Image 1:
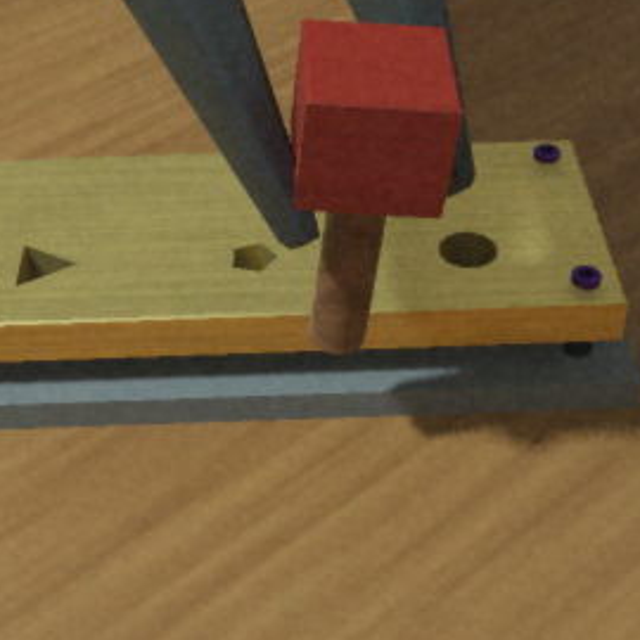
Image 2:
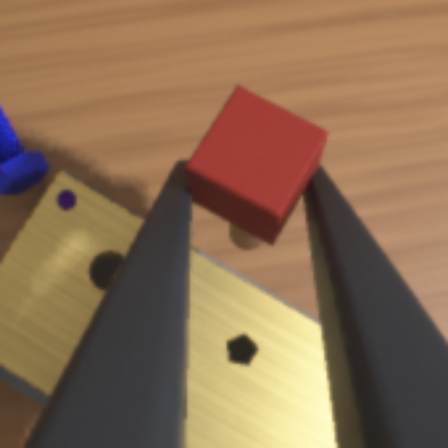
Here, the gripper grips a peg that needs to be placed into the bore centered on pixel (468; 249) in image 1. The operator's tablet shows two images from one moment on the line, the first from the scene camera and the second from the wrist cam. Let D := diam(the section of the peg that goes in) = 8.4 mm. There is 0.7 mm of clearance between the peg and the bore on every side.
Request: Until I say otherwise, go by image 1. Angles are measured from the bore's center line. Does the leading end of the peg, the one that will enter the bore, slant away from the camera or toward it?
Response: away

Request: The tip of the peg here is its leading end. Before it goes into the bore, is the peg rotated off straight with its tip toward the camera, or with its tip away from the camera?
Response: It's rotated with its tip away from the camera.

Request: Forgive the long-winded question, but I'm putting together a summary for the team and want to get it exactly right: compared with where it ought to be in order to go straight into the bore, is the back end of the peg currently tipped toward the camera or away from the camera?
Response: Toward

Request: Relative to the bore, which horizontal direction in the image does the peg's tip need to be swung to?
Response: Right

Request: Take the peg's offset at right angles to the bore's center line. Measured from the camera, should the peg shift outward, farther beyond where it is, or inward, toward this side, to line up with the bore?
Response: Outward

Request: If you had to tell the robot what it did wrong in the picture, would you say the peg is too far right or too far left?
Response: I'd say it's too far left.

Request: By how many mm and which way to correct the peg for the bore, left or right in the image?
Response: 20 mm right
